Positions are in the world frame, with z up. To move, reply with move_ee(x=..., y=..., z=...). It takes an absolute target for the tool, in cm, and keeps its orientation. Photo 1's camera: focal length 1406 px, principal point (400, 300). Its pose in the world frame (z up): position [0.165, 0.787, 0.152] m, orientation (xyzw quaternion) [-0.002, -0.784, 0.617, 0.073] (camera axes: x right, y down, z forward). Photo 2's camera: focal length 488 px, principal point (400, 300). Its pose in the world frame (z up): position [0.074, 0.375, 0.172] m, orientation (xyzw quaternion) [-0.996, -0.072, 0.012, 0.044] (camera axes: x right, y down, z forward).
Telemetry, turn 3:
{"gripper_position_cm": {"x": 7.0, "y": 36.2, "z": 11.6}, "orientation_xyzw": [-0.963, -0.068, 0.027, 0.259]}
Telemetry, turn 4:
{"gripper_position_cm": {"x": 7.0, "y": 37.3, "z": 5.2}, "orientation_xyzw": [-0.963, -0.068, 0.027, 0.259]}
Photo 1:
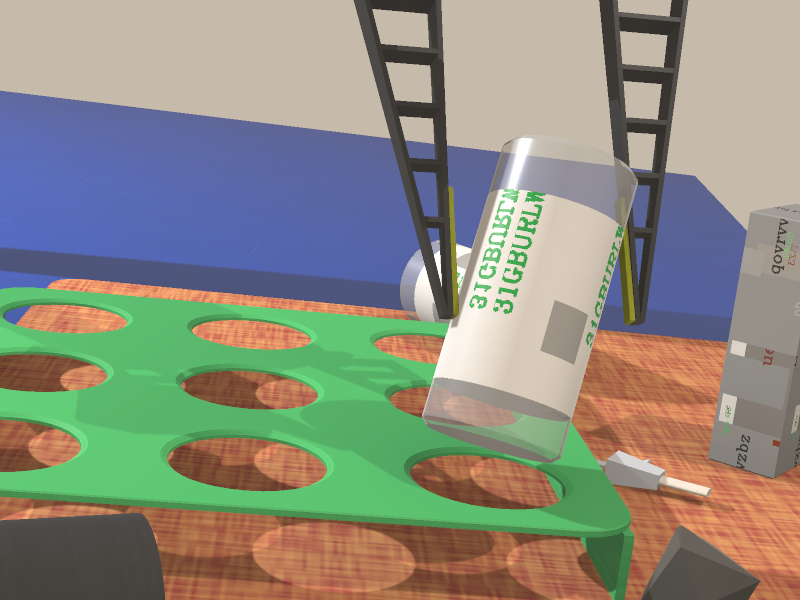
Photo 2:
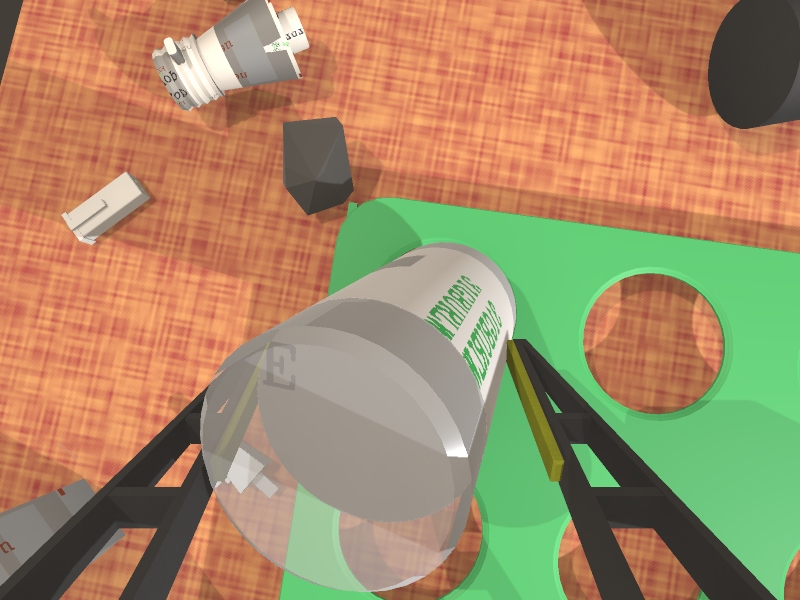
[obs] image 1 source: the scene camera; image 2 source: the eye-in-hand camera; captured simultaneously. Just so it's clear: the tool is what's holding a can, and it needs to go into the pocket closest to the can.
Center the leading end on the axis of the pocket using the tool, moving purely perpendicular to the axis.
move_ee(x=6.9, y=37.3, z=5.2)
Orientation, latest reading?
[-0.963, -0.068, 0.027, 0.259]
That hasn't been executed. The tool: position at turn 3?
{"x": 7.0, "y": 36.2, "z": 11.6}
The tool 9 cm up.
move_ee(x=7.0, y=37.3, z=14.2)
